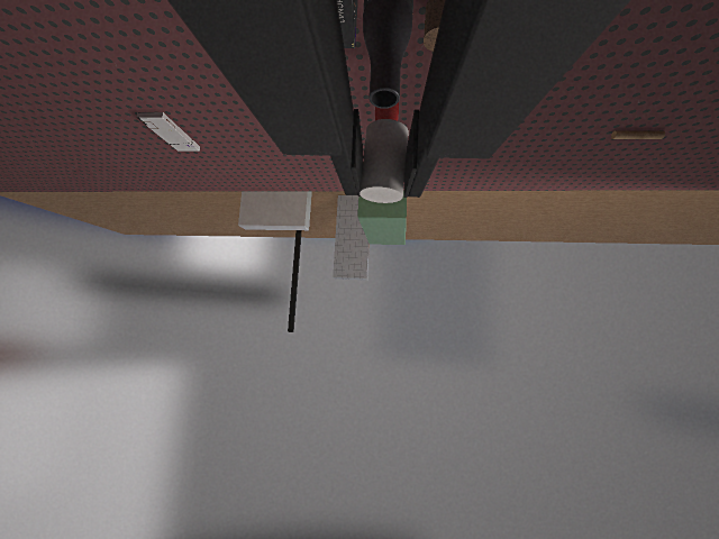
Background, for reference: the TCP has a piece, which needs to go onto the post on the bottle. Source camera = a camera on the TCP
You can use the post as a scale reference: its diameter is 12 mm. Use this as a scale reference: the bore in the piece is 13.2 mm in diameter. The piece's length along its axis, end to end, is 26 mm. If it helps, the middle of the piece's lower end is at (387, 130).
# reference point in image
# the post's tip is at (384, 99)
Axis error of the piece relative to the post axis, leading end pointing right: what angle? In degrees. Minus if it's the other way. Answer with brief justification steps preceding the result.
Leading end at (387, 130)
20 mm back along its center line: (382, 180)
If it were straight, that would be at (385, 180)
The difference has a component of 2.6 px left
At about 2.66 px/mm, that's 2.6 / 2.66 = 1.0 mm
Its tail end leans asin(1.0 / 20) = 3° that way, so its leading end points right
Answer: 3
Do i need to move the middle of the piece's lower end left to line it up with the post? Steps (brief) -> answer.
Leading end at (387, 130), post at (384, 99)
Gap along the axis ≈ 13.3 mm
Pushed straight on, it lands at (388, 99)
Its miss has a component of 4.3 px right
Scale that way ≈ 2.56 px/mm
Offset = 4.3 / 2.56 = 1.7 mm
Answer: yes
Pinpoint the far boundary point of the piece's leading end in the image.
(386, 141)
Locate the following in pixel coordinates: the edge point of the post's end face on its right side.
(399, 99)
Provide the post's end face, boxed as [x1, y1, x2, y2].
[369, 88, 399, 108]
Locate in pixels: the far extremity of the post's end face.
(383, 108)
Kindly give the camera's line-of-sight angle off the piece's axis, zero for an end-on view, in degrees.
59°
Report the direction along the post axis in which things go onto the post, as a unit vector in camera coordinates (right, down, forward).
[0.05, -0.99, 0.15]
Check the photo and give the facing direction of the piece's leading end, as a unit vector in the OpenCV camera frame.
[0.10, -0.99, 0.13]
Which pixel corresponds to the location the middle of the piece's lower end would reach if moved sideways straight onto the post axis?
(382, 130)
